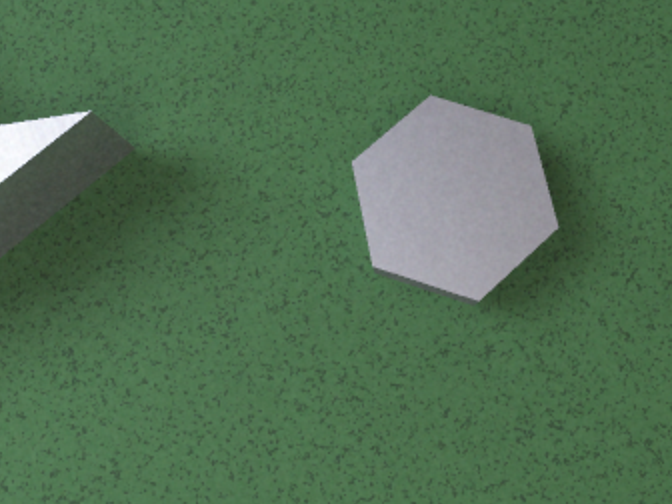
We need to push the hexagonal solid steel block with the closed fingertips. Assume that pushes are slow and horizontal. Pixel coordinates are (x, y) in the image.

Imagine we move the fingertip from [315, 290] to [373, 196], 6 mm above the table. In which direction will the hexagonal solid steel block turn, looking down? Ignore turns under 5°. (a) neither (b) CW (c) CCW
b
